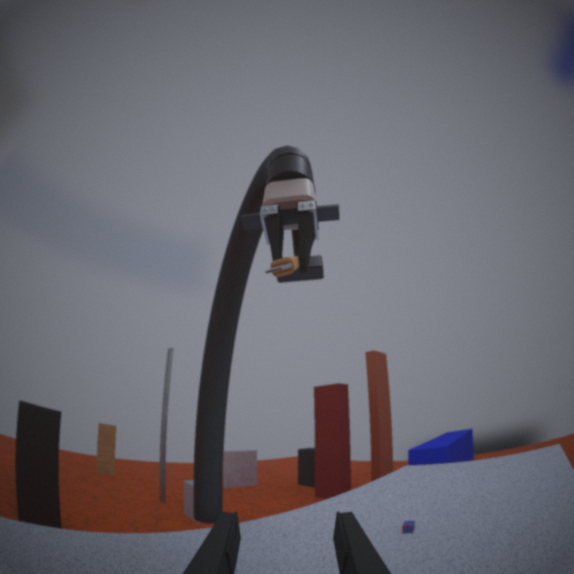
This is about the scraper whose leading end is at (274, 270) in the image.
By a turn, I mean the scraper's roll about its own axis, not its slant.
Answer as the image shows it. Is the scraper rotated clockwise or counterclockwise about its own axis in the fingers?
Counterclockwise

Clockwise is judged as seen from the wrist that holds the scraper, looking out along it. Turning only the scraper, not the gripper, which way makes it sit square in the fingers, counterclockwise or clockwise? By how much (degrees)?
Counterclockwise, 9.6 degrees

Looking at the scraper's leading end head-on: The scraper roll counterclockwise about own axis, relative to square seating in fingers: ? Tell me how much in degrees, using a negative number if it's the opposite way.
9.6

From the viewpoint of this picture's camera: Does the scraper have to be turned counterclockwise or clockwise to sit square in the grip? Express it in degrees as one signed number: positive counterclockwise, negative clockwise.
-9.6
